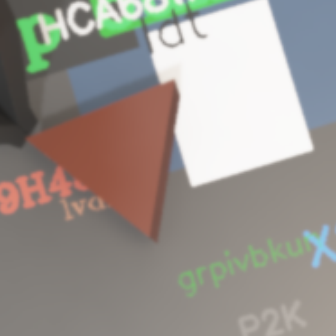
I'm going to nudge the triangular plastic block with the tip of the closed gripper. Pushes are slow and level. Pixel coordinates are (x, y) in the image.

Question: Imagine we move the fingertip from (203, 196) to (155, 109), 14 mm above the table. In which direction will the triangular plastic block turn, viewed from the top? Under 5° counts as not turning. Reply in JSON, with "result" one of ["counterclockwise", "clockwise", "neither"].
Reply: {"result": "counterclockwise"}
